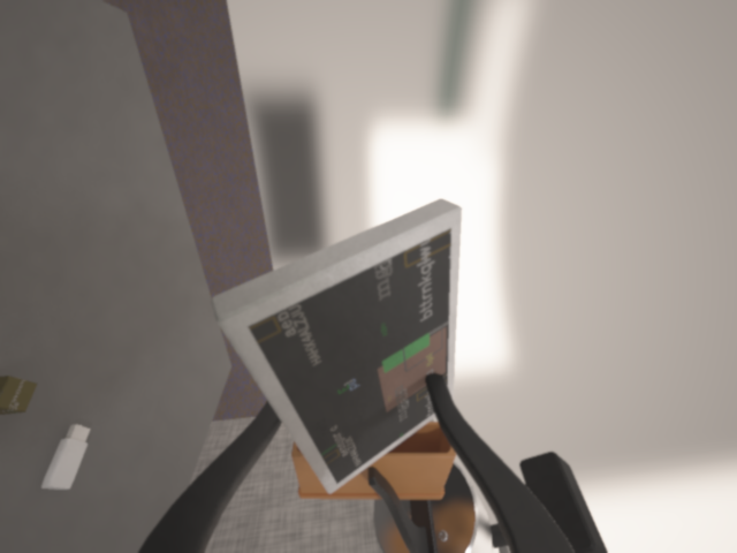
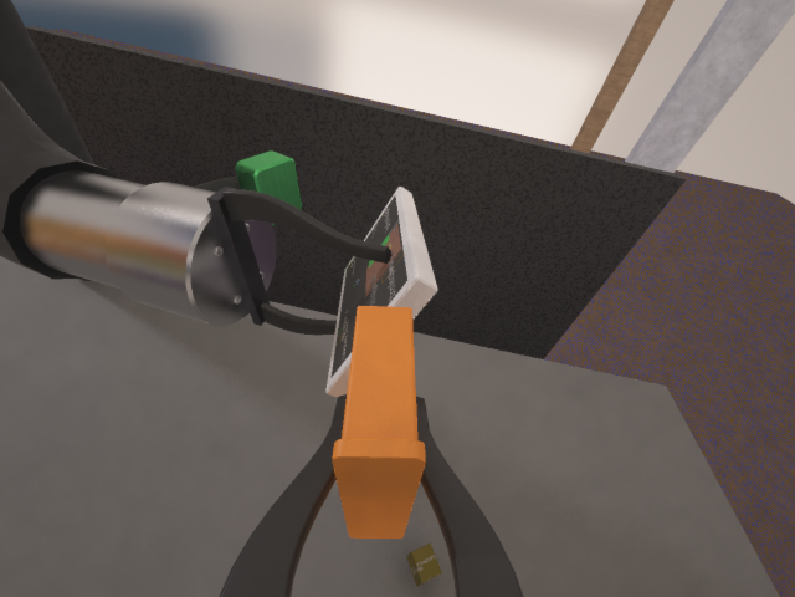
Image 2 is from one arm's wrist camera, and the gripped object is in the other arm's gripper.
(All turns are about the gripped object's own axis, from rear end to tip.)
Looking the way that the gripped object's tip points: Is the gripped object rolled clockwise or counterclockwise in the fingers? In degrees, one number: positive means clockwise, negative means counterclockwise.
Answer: -31
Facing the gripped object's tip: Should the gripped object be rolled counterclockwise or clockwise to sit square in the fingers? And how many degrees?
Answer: counterclockwise, 31°
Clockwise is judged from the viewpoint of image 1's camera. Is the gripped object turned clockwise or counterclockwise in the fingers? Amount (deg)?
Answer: counterclockwise, 31°
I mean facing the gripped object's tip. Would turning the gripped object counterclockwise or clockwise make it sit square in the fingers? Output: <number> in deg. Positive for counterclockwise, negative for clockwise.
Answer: +31
